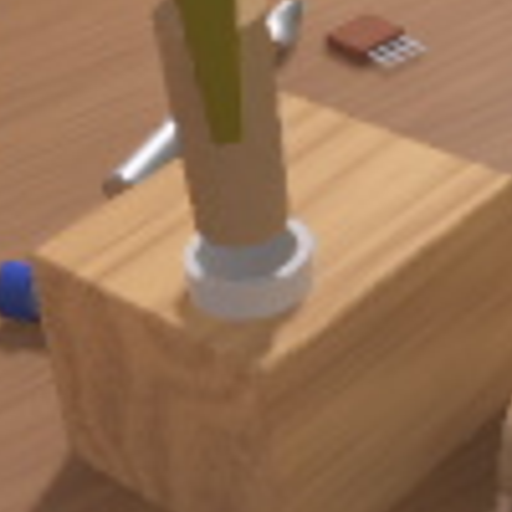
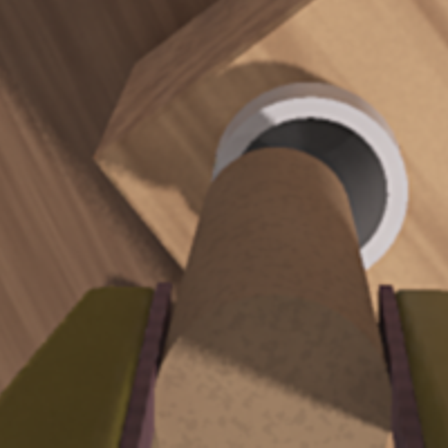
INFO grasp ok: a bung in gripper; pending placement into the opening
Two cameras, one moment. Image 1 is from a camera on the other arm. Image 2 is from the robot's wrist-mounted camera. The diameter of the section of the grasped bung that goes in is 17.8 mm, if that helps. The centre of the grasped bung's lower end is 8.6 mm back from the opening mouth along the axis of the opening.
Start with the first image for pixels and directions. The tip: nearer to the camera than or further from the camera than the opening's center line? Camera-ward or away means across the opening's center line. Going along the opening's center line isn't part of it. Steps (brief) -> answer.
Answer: The first image: tip at x=242, y=219, opening at x=246, y=249
The second image: tip at x=276, y=219, opening at x=309, y=193
Let g be the gap along the axis, d the offset away from the first image's camera, and s the offset to the right in the first image
s ≈ 0.1 mm
In the first image it looks 5.0 mm out along the axis: 0.83 g + 0.56 d = 5.0
In the second image it looks -3.8 mm across the axis (right is positive): 1.0 d - 0.1 s = -3.8
Solving: g = 8.6 mm, d = -3.8 mm
Final answer: nearer
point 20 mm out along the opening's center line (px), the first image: x=231, y=151
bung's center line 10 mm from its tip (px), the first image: x=234, y=170
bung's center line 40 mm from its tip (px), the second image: x=273, y=404
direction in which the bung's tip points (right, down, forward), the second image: [-0.01, -0.13, 0.99]
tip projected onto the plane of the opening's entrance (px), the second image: x=276, y=192
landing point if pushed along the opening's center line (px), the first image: x=249, y=261
